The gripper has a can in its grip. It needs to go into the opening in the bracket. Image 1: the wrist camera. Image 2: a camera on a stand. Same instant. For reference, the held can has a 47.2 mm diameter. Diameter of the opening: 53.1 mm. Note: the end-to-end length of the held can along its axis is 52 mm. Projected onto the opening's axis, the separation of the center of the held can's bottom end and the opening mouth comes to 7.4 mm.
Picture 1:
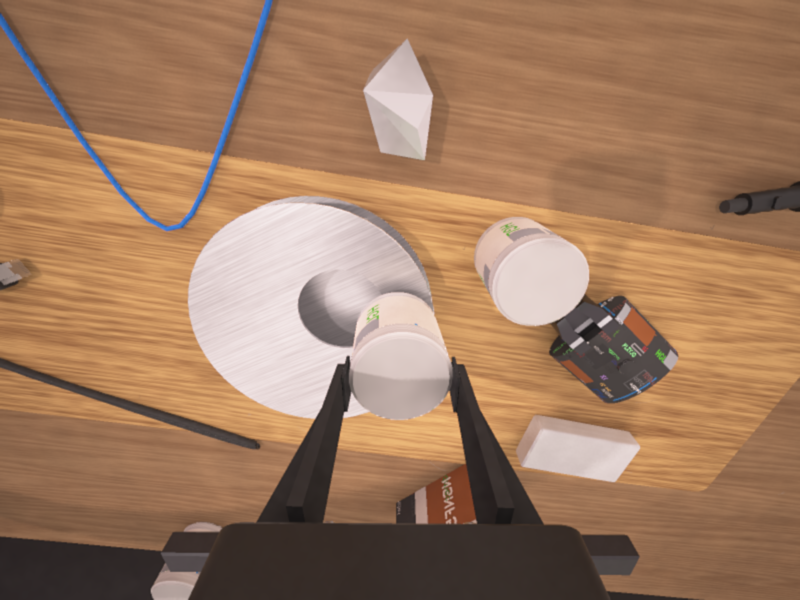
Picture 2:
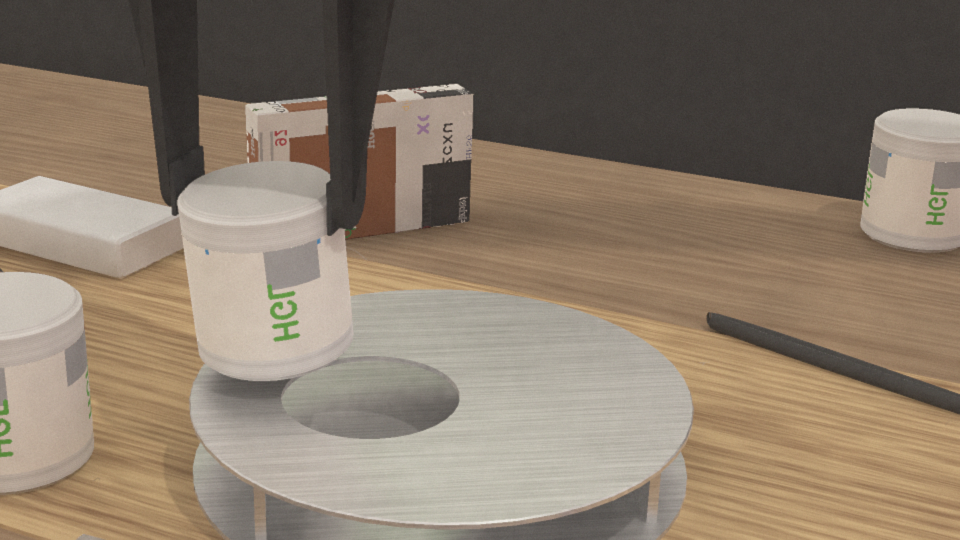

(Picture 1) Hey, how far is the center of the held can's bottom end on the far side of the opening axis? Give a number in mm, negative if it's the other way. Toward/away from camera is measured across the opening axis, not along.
0.5
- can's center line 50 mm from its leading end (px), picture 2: [259, 194]
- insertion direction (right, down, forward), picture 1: [0.01, -0.43, 0.90]
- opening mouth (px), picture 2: [371, 395]
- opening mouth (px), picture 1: [341, 311]
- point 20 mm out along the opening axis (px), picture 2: [371, 334]
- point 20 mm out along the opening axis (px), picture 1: [335, 327]
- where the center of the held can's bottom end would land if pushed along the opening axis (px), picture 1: [396, 322]
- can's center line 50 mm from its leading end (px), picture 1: [401, 378]
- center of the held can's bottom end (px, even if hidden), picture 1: [396, 328]
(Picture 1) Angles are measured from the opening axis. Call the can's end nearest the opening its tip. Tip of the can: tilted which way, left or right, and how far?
3° to the left
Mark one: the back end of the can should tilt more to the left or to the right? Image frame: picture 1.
left
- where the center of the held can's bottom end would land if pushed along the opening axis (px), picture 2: [277, 368]
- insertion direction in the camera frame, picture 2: [-0.03, 0.92, 0.38]
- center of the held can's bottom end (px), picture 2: [277, 346]
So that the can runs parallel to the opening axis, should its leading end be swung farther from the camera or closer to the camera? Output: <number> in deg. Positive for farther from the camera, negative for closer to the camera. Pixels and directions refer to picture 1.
-4
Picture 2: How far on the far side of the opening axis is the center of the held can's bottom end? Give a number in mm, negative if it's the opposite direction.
19.4
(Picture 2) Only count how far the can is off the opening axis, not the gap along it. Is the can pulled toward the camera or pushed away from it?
pushed
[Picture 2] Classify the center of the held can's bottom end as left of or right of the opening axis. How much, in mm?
left, 28.0 mm
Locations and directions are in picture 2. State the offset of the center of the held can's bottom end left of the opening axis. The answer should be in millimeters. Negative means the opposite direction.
28.0
